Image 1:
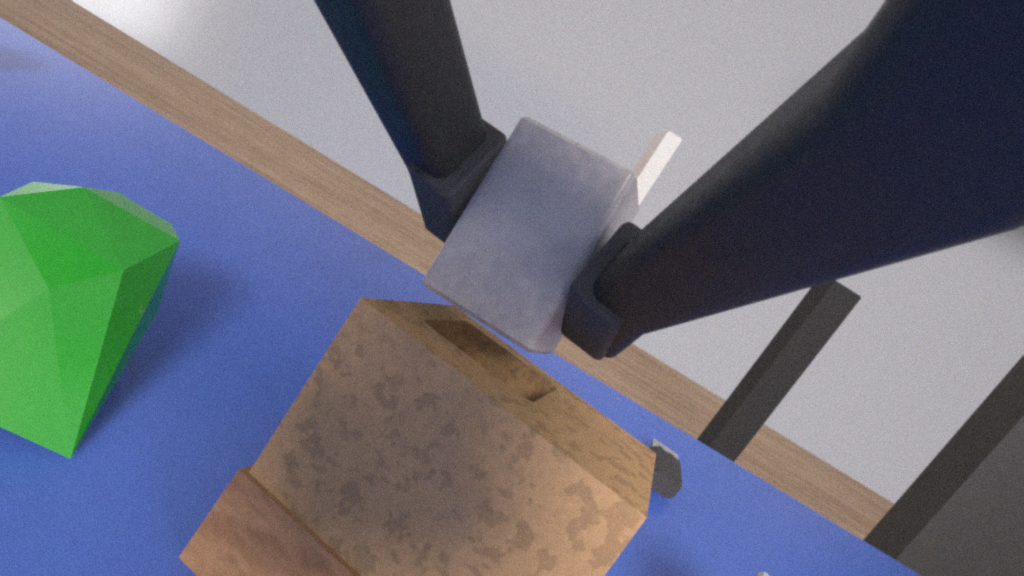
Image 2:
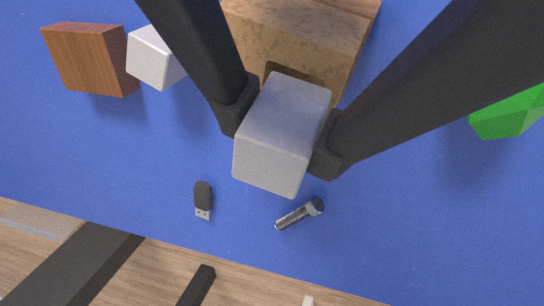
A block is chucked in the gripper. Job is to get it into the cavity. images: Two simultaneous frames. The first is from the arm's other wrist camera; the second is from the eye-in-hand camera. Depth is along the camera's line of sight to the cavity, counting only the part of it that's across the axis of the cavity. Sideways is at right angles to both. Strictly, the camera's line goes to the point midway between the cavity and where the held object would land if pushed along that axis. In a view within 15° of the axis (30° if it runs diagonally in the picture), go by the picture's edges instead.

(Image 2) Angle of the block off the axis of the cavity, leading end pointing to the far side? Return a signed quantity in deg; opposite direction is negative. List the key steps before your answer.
If it were straight, the block would be seen about 38° from end-on
It's seen about 42° from end-on
Its tail end leans 42 - 38 = 4° to the far side, so its leading end points to the near side
Answer: -4
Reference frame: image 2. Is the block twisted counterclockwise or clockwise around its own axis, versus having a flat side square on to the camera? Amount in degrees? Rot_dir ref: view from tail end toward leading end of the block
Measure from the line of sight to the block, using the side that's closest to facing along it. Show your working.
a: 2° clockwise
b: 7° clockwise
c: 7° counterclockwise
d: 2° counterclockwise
Across its leading end, its midline runs from (269, 94) to (323, 112)
Square to the camera, that would run from (270, 91) to (322, 114)
So it's rolled about 7° counterclockwise
Answer: c
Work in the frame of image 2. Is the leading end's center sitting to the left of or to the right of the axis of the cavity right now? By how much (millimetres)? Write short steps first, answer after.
Leading end at (296, 103), cavity at (289, 95)
Gap along the axis ≈ 4.7 mm
Pushed straight in, it lands at (300, 96)
Its miss has a component of 9.4 px right
Scale that way ≈ 2.67 px/mm
Offset = 9.4 / 2.67 = 3.5 mm
Answer: 3.5 mm right
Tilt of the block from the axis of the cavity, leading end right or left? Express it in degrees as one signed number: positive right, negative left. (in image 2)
-5
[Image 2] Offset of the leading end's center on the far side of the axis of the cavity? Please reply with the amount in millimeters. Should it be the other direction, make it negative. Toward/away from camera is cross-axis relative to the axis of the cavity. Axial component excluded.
-2.4
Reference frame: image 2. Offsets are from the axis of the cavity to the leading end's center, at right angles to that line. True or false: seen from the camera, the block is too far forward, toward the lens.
True
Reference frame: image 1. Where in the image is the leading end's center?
(489, 322)
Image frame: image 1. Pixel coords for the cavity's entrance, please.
(494, 356)
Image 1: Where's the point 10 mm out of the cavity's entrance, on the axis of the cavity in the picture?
(525, 310)
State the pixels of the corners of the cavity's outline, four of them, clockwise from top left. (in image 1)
(421, 319), (466, 320), (558, 388), (531, 403)
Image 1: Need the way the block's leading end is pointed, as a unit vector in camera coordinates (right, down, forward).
[-0.52, 0.86, 0.01]
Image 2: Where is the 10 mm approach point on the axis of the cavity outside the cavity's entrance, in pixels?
(280, 110)
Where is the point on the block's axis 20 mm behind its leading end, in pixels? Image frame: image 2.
(279, 141)
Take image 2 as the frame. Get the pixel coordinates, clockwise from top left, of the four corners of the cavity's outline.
(266, 59), (326, 81), (309, 128), (257, 108)
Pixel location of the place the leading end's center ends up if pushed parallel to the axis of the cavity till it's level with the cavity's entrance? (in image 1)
(475, 344)
